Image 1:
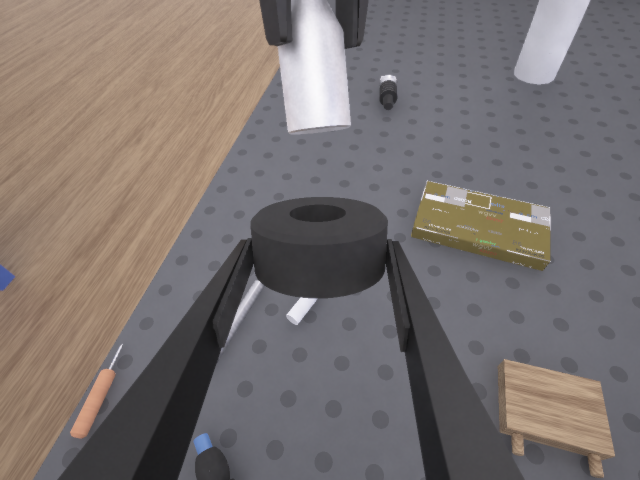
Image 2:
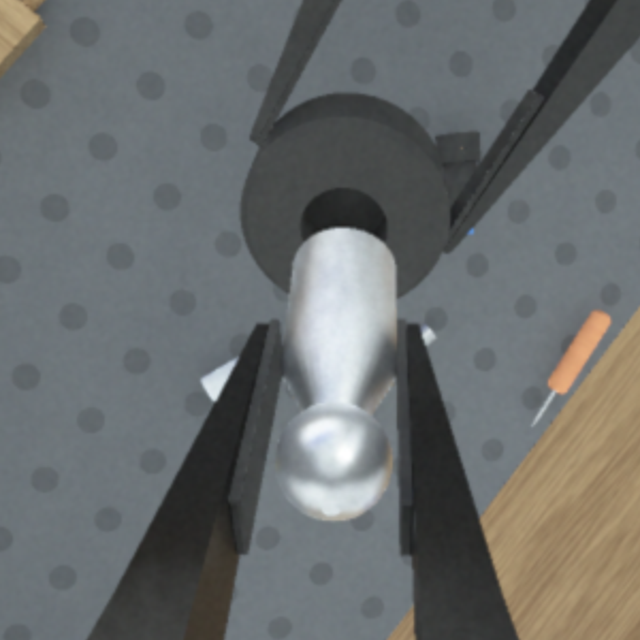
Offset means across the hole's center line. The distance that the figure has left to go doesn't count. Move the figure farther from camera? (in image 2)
Yes
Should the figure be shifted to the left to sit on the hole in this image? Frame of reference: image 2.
Yes
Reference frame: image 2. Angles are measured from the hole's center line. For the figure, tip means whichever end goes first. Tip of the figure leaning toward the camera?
Yes
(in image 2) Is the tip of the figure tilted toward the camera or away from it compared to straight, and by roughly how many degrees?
Toward the camera, 10°
